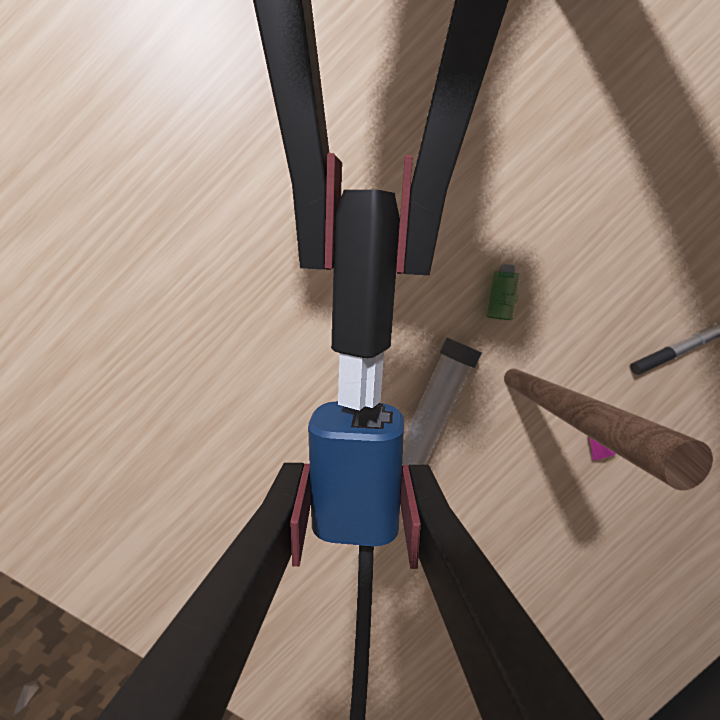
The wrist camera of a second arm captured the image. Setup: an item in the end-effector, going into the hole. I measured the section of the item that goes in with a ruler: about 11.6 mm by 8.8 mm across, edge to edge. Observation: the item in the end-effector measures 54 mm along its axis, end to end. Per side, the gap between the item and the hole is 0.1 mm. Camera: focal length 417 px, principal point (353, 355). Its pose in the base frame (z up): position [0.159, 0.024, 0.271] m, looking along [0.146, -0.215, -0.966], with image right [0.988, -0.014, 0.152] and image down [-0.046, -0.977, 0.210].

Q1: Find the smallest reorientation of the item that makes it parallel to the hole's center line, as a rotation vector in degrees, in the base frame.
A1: [1, 0, 2]
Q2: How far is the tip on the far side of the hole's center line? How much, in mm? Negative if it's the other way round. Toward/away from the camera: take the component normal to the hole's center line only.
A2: 2.9
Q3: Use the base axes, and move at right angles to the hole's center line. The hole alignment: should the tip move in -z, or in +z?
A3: +z
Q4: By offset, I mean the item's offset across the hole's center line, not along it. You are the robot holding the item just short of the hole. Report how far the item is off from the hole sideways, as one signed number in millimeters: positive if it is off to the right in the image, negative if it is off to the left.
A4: -2.9 mm
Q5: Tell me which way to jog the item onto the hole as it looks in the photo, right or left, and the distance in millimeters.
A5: Right, 2.9 millimeters
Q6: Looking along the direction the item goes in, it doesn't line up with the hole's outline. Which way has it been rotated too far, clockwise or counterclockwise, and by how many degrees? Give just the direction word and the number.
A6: clockwise 23
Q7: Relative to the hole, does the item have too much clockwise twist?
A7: Yes.
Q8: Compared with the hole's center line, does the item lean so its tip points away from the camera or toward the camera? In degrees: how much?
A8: toward, 1 degree
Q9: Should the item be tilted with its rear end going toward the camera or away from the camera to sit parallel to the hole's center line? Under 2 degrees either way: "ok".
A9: ok
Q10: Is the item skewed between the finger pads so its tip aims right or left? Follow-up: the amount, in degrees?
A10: 0 degrees
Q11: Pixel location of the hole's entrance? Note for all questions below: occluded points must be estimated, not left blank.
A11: (368, 416)
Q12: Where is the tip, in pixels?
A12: (358, 400)
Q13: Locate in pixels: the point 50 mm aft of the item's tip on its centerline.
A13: (368, 210)
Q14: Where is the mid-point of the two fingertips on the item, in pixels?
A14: (365, 269)
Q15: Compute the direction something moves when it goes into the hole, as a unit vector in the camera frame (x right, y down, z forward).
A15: [0.00, 0.94, 0.33]
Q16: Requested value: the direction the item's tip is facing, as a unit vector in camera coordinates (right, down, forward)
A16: [-0.04, 0.95, 0.31]
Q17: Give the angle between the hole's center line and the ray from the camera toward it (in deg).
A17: 63 degrees
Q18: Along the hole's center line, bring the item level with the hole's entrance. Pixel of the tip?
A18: (358, 411)
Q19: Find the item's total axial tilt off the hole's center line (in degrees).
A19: 3 degrees
